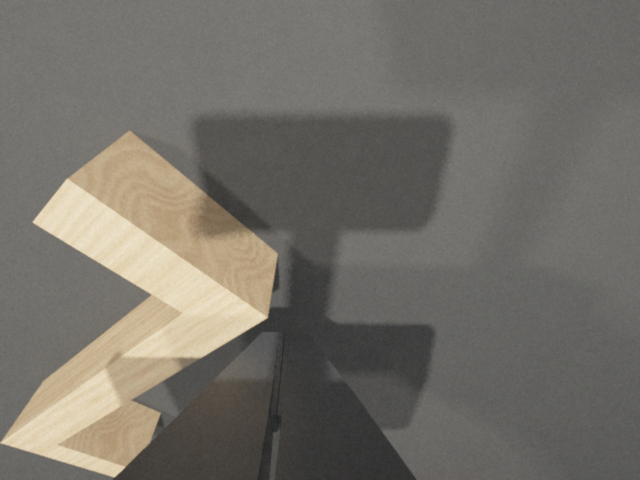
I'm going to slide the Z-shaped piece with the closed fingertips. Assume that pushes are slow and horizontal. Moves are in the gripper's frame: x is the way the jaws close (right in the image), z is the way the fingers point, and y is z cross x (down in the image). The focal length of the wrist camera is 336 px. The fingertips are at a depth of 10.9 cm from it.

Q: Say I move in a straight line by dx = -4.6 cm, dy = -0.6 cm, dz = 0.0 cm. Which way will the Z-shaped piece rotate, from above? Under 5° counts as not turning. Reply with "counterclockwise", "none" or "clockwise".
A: counterclockwise

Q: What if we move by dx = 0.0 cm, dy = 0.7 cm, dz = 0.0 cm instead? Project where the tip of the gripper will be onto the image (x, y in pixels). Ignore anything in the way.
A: [286, 352]

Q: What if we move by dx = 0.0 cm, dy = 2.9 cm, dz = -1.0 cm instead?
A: [287, 413]

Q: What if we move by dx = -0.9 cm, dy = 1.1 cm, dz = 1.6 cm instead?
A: [266, 321]

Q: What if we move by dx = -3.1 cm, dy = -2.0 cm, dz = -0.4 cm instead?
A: [172, 306]
